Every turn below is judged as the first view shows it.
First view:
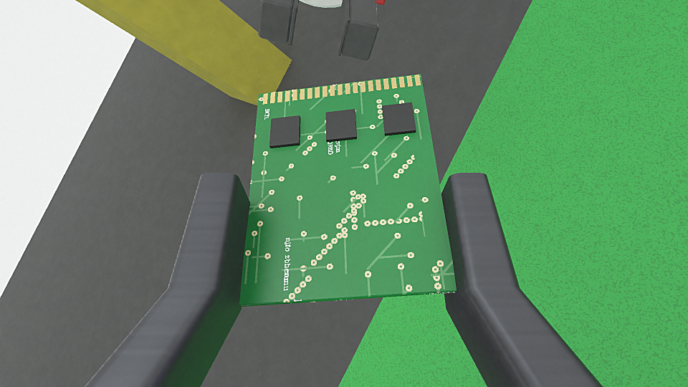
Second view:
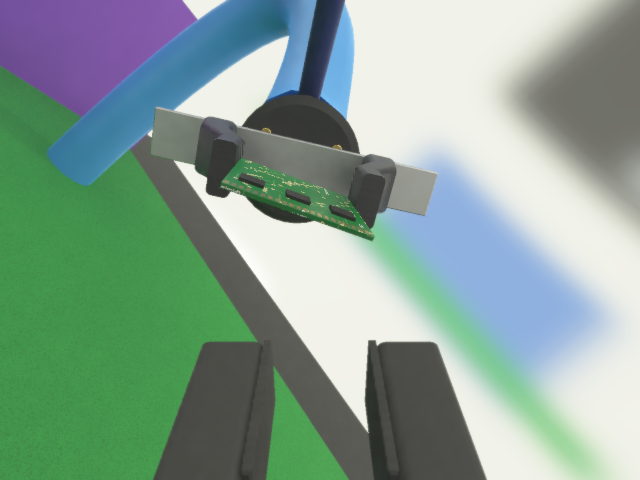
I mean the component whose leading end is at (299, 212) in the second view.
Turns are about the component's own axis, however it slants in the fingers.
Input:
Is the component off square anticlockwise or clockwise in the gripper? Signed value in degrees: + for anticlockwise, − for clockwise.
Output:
+8

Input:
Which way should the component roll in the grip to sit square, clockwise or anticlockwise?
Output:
clockwise
